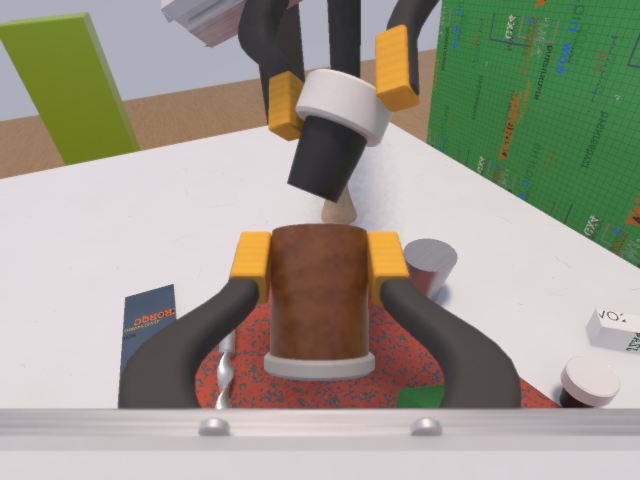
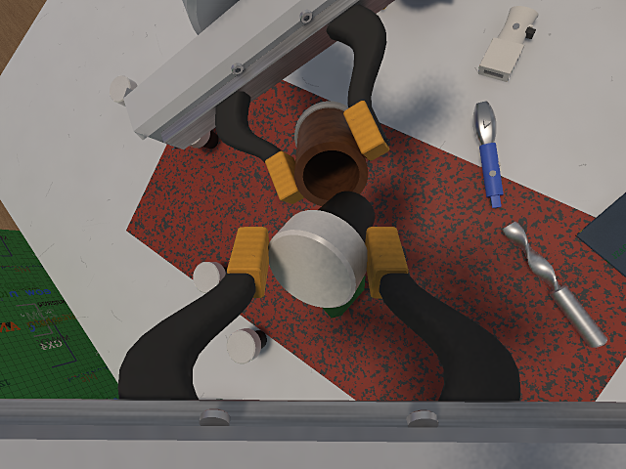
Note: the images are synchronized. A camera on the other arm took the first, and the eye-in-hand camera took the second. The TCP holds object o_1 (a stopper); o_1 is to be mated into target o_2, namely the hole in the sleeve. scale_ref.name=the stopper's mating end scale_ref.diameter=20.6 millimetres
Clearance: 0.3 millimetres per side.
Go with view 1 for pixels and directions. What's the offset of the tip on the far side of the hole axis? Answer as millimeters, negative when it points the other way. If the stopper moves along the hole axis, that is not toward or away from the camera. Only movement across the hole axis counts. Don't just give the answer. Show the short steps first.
View 1: tip at (311, 193), hole at (319, 232)
View 2: tip at (351, 212), hole at (331, 176)
Let g be the gap along the axis, d the offset away from view 1's camera, and s the offset to the right in view 1
s ≈ -2.3 mm
In view 1 it looks 12.6 mm out along the axis: 0.98 g - 0.18 d = 12.6
In view 2 it looks 13.2 mm out along the axis: 0.49 g + 0.77 d + 0.41 s = 13.2
Solving: g = 14.5 mm, d = 9.1 mm
Final answer: +9.1

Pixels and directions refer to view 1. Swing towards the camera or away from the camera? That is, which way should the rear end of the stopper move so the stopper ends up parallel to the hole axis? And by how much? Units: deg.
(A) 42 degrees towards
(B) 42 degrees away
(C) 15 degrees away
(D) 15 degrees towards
C

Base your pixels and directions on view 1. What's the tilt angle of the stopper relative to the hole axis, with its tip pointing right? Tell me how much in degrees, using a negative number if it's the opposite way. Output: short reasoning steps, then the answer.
Tip at (311, 193)
30 mm back along its center line: (347, 103)
If it were straight, that would be at (312, 106)
The difference has a component of 34.1 px right
At about 3.09 px/mm, that's 34.1 / 3.09 = 11.0 mm
Its rear end leans asin(11.0 / 30) = 22° that way, so its tip points left
Final answer: -22
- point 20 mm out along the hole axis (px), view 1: (319, 167)
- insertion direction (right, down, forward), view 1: [0.00, 0.99, -0.14]
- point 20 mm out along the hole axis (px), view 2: (333, 206)
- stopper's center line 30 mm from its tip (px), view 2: (314, 264)
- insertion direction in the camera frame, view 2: [0.01, -0.63, 0.78]
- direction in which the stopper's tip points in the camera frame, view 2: [0.45, -0.57, 0.69]
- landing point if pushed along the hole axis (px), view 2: (348, 191)
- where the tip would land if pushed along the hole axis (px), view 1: (311, 237)
